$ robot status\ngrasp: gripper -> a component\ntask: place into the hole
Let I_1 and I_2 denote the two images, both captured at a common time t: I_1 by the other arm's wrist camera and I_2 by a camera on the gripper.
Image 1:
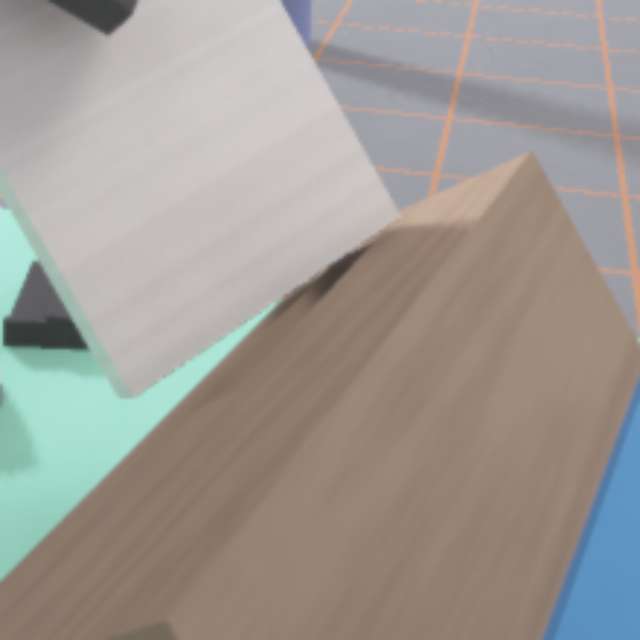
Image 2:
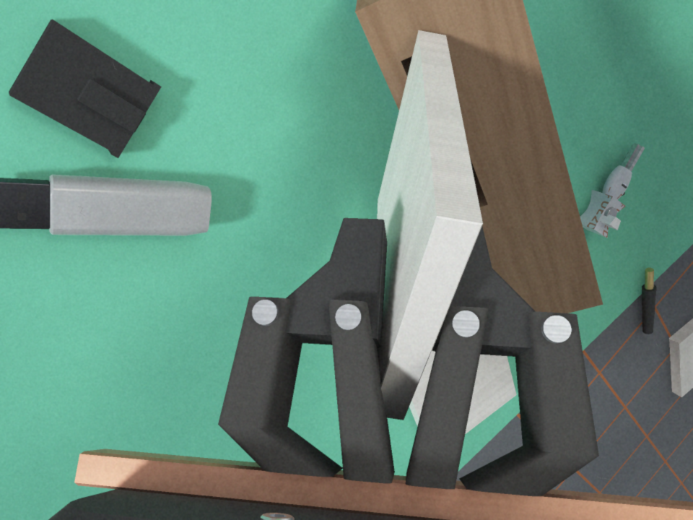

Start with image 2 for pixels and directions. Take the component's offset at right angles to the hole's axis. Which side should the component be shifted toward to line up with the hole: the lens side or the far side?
the far side
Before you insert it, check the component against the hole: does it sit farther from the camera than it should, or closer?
Closer
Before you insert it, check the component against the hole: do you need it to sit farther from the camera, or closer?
Farther
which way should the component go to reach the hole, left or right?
right
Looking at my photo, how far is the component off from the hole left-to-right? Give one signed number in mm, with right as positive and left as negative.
-10.2 mm
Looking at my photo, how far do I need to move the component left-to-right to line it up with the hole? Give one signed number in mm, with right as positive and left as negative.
+10.2 mm
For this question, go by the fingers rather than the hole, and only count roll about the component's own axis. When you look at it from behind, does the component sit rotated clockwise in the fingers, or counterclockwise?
clockwise
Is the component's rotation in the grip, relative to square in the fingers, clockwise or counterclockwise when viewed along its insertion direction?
Clockwise
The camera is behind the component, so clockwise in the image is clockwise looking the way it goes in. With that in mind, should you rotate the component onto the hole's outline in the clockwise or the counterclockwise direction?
Rotate it in the counterclockwise direction.
